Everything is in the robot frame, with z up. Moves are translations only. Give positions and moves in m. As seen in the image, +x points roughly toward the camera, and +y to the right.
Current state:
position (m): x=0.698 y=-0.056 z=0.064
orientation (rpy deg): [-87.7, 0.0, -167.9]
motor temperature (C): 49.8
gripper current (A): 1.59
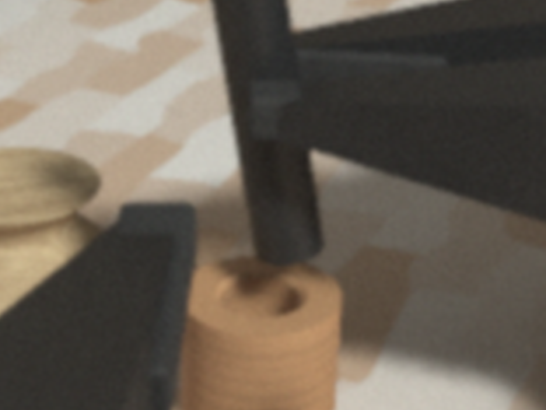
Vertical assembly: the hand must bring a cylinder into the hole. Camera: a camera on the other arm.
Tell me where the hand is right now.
x=0.698 y=-0.056 z=0.064
